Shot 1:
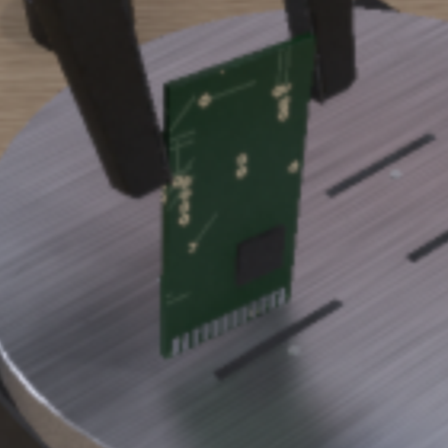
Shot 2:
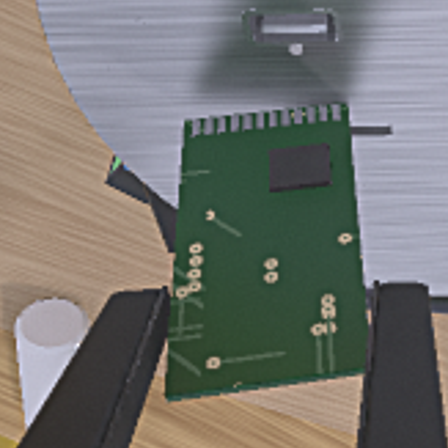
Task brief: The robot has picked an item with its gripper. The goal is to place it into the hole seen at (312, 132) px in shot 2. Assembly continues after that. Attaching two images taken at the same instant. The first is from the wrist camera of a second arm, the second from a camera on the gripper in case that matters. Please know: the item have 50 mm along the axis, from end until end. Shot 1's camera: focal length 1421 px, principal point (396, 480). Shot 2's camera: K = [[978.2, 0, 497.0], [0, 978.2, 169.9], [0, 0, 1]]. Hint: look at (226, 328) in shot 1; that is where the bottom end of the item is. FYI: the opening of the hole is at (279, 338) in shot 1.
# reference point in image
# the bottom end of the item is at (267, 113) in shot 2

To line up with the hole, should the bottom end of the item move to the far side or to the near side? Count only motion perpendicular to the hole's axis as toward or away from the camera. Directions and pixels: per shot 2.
far side
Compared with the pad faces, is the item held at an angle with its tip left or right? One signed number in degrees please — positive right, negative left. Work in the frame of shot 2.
-7
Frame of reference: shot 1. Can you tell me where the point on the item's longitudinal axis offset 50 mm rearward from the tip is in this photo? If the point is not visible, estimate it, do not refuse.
(241, 61)
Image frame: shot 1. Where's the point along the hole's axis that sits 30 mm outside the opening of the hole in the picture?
(273, 200)
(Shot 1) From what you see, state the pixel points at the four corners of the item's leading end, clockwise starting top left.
(159, 355), (284, 296), (290, 302), (165, 361)
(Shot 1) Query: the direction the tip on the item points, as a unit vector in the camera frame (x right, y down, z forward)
[-0.13, 0.67, 0.73]
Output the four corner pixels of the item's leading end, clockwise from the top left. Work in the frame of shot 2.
(184, 119), (347, 101), (348, 108), (186, 126)
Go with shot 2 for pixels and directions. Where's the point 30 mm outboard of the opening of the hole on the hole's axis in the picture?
(293, 276)
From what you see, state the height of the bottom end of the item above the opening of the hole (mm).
1.8 mm
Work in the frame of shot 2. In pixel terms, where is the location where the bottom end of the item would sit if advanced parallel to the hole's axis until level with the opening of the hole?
(268, 106)
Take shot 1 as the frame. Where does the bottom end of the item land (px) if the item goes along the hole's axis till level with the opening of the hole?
(227, 335)
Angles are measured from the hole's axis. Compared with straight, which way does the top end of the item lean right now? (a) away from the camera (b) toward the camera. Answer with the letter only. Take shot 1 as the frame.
a
